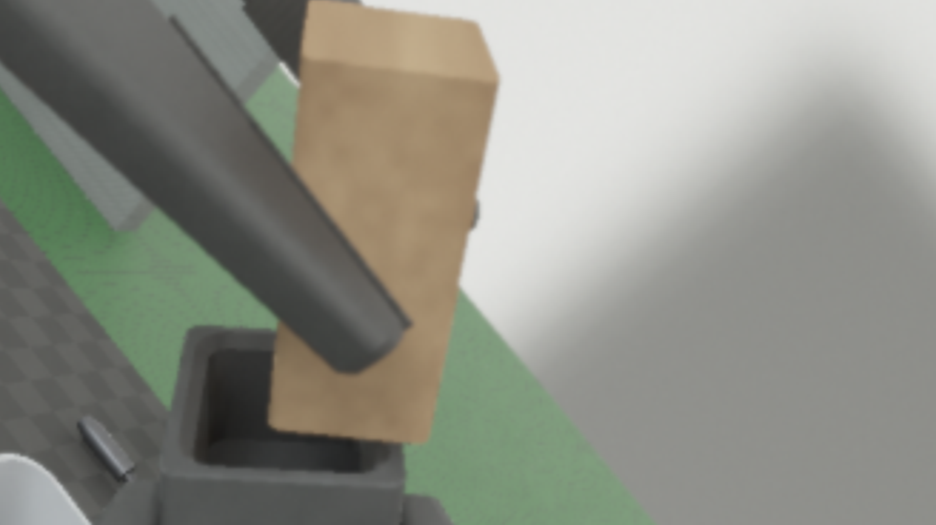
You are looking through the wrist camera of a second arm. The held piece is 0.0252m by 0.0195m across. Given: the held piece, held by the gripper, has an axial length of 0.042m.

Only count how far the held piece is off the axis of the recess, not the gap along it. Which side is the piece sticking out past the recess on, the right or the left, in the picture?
right
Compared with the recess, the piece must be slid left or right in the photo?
Left
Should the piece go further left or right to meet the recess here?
left
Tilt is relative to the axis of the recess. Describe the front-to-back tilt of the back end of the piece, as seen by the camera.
Leaning away from the camera
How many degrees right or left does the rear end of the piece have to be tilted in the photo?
3° left.
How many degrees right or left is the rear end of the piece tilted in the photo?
3° right.
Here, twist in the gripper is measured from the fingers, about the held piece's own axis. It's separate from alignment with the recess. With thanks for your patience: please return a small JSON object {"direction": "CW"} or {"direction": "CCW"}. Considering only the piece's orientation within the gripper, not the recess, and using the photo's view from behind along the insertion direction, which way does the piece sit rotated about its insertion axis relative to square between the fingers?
{"direction": "CCW"}
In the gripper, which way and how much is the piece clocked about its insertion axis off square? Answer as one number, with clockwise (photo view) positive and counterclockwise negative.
-19°
